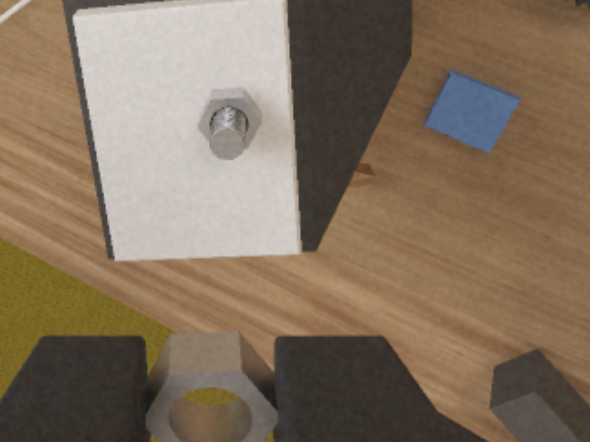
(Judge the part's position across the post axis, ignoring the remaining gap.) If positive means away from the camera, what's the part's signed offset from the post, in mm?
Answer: -8 mm
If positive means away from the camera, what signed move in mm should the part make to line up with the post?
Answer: +8 mm
